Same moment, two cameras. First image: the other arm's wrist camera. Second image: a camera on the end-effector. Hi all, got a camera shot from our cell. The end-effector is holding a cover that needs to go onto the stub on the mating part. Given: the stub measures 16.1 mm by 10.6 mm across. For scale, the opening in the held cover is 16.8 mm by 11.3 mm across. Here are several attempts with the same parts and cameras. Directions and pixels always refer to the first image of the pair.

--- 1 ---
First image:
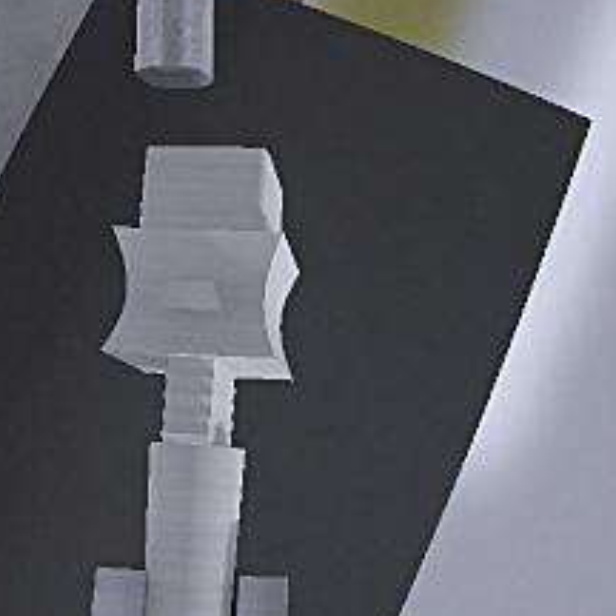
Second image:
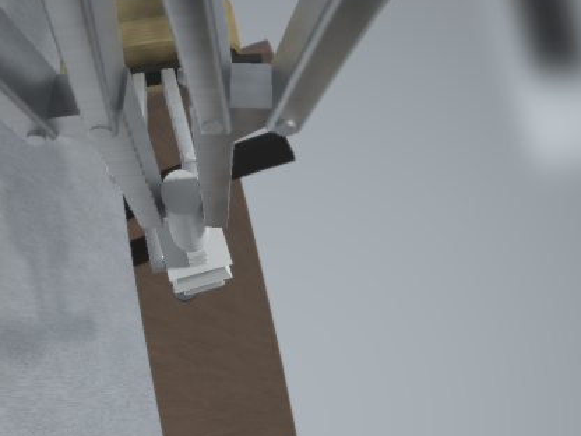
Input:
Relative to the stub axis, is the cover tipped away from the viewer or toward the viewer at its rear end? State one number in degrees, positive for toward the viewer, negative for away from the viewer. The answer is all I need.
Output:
10

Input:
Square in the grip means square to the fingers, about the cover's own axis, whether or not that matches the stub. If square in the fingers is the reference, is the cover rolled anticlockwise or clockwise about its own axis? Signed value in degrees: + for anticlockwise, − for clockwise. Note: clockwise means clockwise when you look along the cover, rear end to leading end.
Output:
17

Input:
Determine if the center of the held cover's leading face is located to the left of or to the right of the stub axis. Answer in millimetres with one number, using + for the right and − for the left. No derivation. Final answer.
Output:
7.2

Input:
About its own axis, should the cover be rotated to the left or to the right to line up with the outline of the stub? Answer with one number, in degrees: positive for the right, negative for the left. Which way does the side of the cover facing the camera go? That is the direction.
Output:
-2

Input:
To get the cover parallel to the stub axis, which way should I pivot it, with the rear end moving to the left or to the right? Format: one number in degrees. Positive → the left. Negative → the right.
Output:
-4

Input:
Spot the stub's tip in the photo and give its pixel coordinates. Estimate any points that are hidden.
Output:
(174, 77)

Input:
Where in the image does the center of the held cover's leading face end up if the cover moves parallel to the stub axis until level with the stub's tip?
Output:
(219, 86)

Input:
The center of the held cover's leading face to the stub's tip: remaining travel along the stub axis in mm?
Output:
14.1 mm

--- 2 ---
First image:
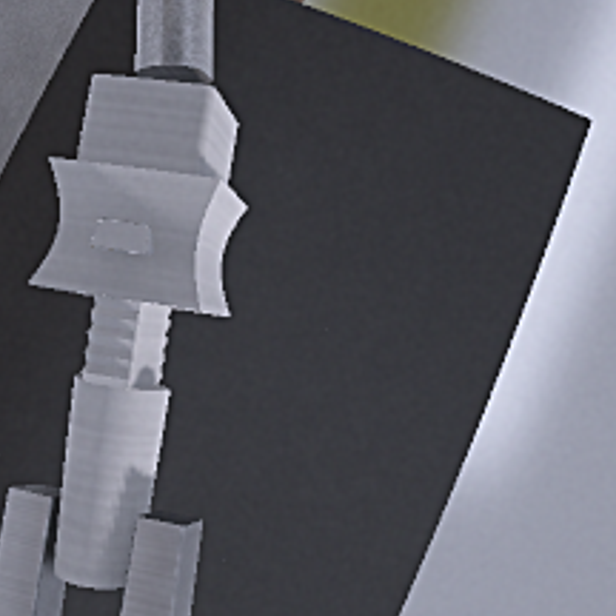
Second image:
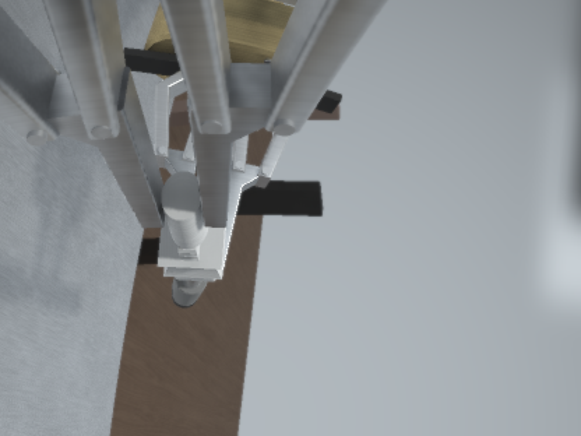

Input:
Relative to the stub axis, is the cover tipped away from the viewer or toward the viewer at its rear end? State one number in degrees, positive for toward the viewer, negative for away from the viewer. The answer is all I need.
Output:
0

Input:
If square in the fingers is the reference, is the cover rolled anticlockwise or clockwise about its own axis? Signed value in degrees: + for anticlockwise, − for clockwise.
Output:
-3

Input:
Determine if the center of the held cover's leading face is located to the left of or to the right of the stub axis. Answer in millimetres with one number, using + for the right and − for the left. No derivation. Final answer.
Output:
-0.7

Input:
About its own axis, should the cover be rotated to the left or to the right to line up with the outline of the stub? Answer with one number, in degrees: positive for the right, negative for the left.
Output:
-2

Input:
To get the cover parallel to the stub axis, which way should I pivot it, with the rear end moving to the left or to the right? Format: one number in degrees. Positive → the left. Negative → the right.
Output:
-9

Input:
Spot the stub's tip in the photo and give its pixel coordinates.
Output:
(174, 77)

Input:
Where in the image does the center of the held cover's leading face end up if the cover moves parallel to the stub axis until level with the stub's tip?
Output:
(170, 74)

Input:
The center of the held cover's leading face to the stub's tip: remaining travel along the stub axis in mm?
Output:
4.0 mm

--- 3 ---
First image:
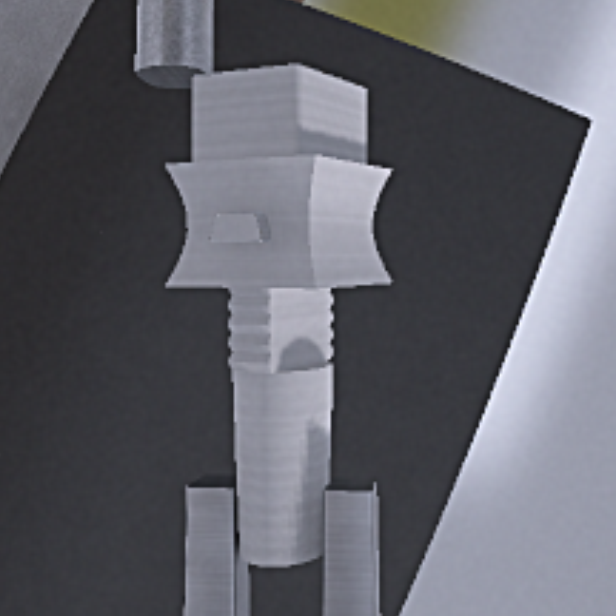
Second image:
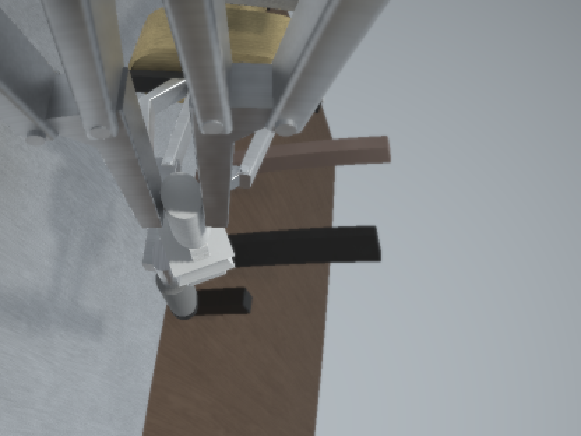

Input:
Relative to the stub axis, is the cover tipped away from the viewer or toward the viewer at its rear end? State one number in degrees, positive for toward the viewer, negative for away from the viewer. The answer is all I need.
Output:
-3

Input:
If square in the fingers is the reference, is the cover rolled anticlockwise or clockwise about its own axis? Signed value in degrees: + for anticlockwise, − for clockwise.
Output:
21

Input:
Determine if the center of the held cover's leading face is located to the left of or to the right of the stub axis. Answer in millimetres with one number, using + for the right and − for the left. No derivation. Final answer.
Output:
16.8

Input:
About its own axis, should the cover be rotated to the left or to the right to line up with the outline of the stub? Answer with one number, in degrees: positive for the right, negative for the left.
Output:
21

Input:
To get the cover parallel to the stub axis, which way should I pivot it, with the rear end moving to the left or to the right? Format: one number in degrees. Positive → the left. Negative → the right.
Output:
0

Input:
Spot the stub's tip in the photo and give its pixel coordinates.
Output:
(174, 77)

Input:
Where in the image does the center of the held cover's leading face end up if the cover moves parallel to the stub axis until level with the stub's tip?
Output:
(282, 75)

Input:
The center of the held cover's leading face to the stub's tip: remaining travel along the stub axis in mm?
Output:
1.0 mm

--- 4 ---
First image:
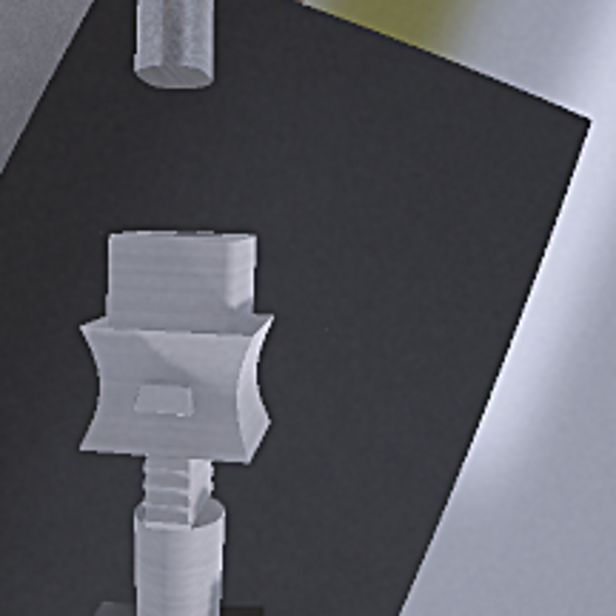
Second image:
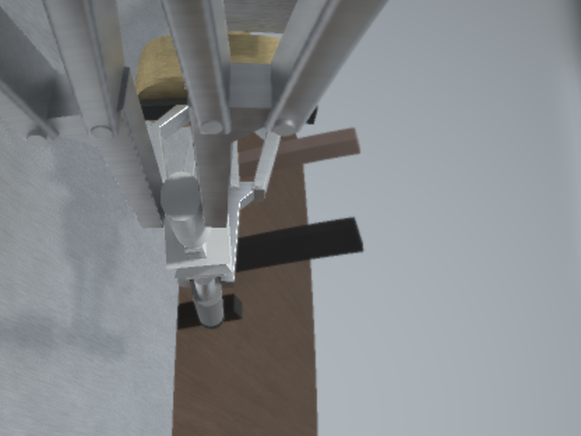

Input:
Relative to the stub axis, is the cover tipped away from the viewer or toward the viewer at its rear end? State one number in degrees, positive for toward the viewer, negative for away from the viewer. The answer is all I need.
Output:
-6

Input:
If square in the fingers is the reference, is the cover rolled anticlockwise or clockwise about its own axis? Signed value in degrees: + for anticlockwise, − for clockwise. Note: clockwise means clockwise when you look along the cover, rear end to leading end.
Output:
5

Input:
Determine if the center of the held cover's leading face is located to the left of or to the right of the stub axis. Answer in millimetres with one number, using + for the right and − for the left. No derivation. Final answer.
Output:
2.1

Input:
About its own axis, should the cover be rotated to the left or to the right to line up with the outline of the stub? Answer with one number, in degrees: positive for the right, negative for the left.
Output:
-3

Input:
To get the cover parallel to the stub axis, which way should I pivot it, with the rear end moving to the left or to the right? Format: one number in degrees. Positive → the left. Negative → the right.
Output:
-2

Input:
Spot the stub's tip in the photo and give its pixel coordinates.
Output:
(174, 77)

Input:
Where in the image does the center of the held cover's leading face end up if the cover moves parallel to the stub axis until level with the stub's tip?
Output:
(188, 76)

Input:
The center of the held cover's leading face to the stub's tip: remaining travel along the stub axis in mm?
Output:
24.9 mm

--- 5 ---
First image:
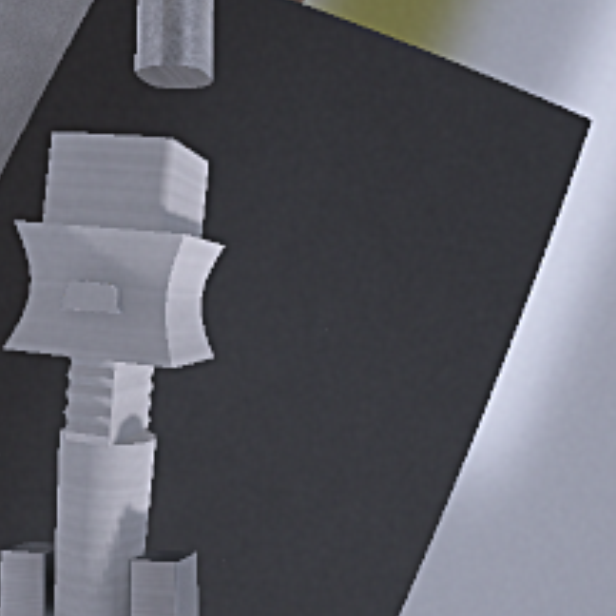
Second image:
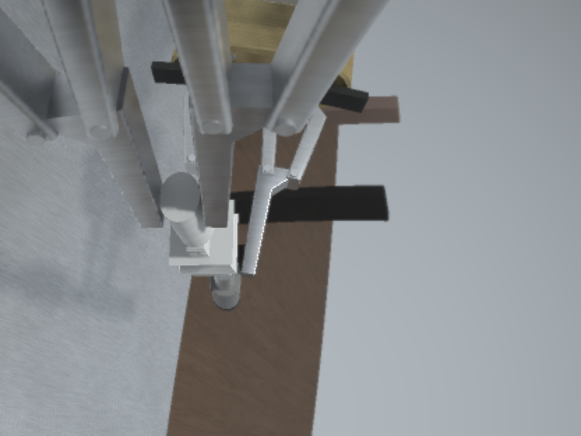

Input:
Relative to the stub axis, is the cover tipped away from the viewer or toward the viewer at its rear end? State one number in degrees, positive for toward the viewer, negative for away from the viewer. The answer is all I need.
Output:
-2

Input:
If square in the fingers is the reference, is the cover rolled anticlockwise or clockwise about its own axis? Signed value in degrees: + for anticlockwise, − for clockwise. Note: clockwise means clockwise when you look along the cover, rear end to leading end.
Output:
0

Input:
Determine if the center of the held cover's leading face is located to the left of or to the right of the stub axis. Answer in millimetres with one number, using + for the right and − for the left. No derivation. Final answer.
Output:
-6.0

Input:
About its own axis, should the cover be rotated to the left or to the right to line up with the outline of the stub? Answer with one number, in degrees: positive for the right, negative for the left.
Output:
0

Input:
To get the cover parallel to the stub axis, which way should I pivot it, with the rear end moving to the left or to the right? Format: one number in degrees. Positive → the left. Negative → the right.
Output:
-5

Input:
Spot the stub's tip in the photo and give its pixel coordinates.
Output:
(174, 77)

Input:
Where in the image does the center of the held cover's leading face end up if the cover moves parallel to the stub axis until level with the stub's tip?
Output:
(136, 73)

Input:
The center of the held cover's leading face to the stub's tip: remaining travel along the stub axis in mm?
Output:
11.6 mm
